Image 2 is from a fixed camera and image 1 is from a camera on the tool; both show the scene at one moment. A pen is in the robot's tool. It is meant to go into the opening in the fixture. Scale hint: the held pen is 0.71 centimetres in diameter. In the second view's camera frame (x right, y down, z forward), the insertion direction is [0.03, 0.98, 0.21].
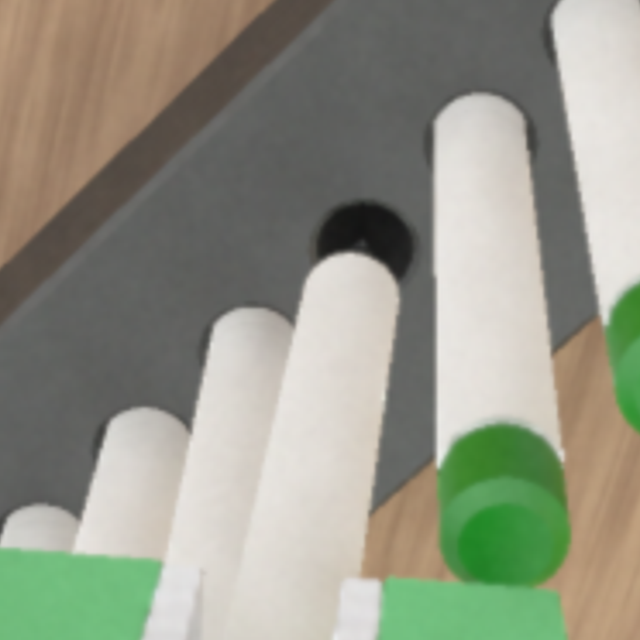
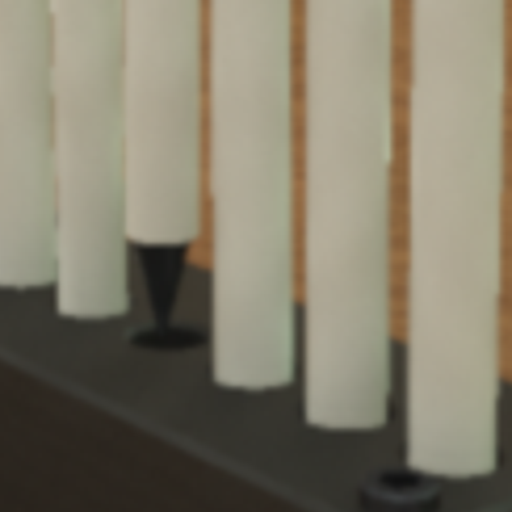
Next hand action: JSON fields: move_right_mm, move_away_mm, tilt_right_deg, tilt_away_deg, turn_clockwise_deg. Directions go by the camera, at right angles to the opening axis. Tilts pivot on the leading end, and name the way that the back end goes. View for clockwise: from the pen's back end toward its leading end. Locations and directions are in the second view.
{"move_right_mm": 0.6, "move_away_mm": 0.2, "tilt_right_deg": -1, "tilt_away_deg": 3, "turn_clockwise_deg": 0}
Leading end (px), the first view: [361, 245]
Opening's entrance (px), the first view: [364, 251]
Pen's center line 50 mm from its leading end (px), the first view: [303, 553]
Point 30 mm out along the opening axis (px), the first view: [354, 410]
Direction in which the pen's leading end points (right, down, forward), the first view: [0.02, -0.45, 0.90]
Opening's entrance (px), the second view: [168, 334]
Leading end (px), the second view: [162, 334]
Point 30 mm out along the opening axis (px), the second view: [164, 35]
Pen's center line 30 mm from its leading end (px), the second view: [161, 37]
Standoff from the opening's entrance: 0.2 mm
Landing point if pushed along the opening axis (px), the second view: [162, 335]
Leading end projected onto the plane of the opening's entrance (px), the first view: [361, 244]

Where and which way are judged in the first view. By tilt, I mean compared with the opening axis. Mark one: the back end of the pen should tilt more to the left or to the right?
right

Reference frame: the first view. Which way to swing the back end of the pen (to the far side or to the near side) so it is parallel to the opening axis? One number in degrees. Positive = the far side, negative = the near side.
-1.1
